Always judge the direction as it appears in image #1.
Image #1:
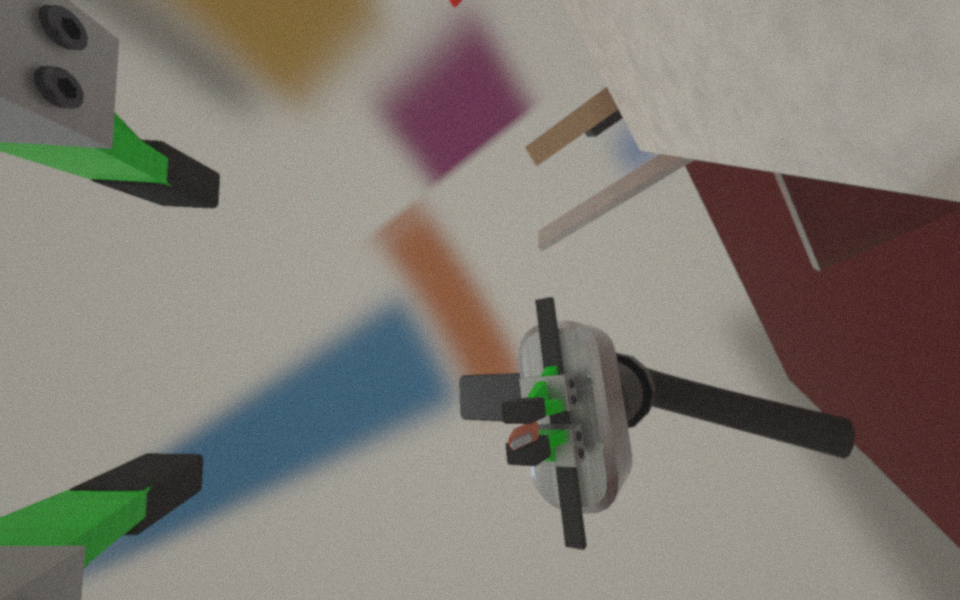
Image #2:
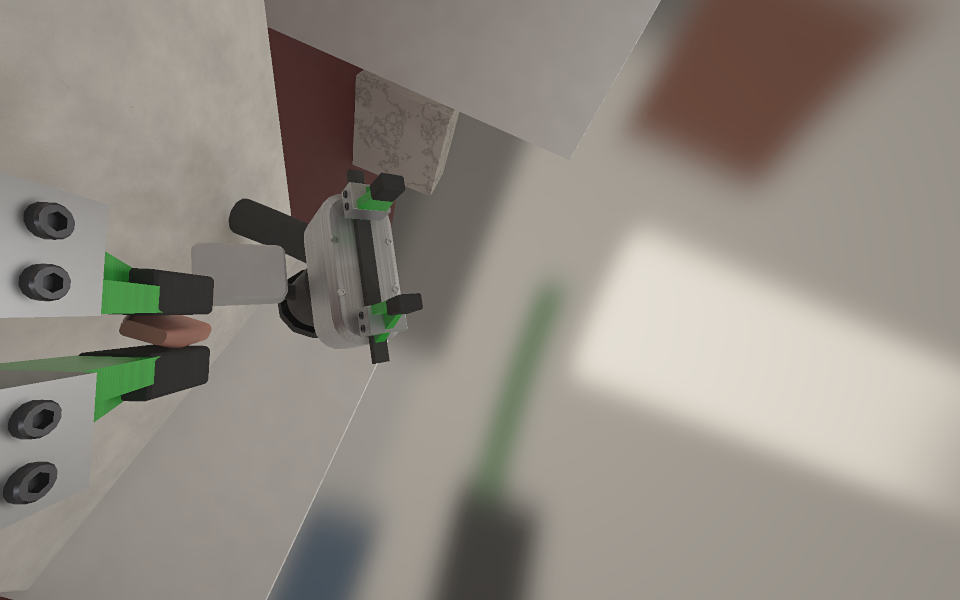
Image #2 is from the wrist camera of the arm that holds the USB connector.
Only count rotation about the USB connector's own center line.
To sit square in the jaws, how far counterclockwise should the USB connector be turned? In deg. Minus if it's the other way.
-20

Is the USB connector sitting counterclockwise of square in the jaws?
Yes
